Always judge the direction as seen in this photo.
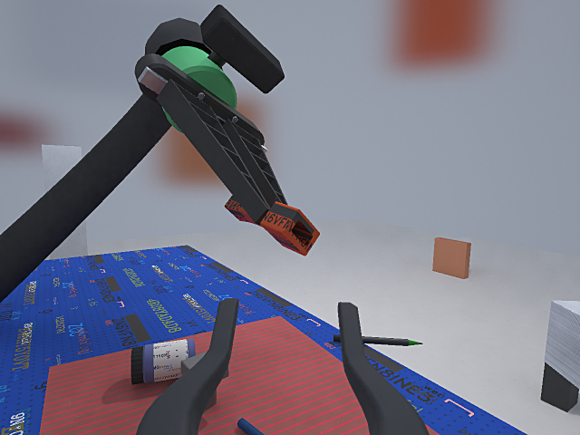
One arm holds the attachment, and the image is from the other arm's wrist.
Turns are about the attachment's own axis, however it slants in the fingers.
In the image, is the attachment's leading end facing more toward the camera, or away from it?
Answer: toward
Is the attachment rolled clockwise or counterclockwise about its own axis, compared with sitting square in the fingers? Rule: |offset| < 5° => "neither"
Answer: clockwise
